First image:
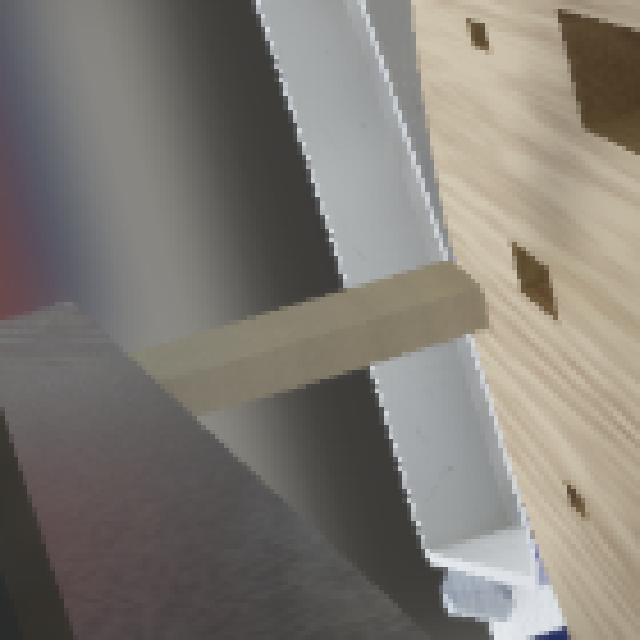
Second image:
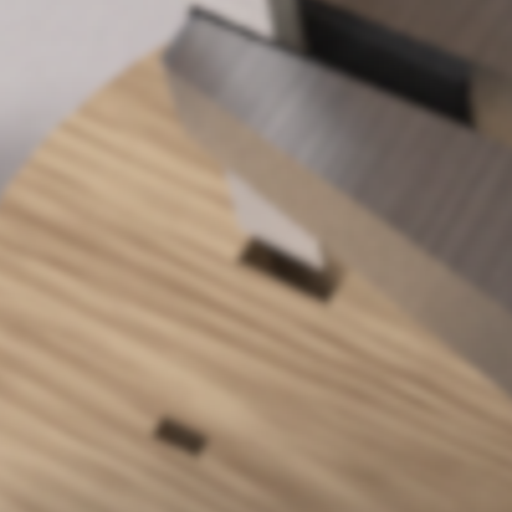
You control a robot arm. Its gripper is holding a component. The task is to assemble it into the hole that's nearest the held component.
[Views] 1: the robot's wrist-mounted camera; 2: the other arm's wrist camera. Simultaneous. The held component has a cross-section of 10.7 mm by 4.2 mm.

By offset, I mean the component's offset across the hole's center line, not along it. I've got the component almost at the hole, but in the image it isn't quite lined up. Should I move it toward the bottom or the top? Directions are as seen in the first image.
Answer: bottom
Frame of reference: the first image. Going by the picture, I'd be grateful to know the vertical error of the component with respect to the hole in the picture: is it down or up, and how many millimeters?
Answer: Up, 0.7 mm
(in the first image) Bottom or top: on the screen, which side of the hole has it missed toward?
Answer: top
